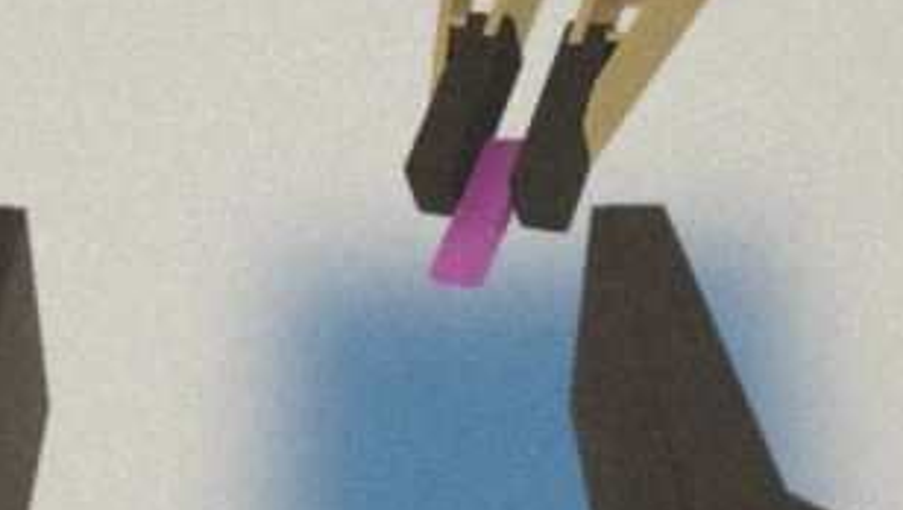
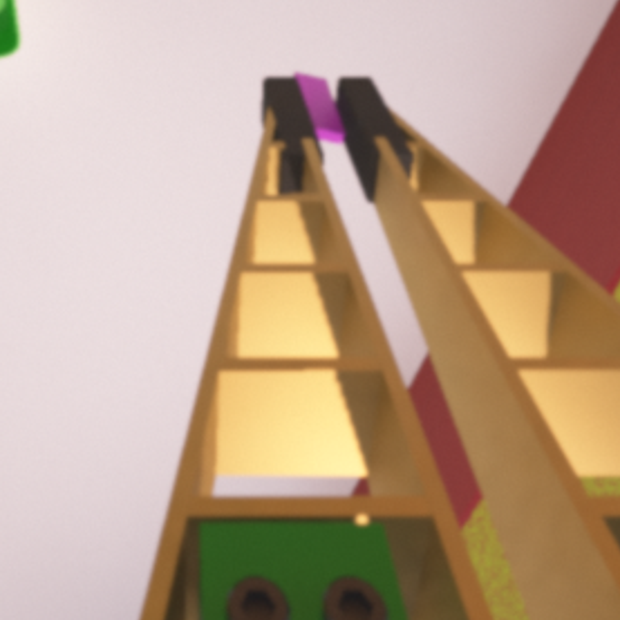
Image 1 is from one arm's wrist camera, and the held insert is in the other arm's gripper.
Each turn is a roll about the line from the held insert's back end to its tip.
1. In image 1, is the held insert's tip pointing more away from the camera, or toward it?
Toward
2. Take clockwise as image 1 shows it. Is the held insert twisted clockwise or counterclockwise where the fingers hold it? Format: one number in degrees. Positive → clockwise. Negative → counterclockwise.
-13.2
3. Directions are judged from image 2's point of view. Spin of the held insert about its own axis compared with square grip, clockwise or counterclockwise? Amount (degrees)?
13.2 degrees clockwise
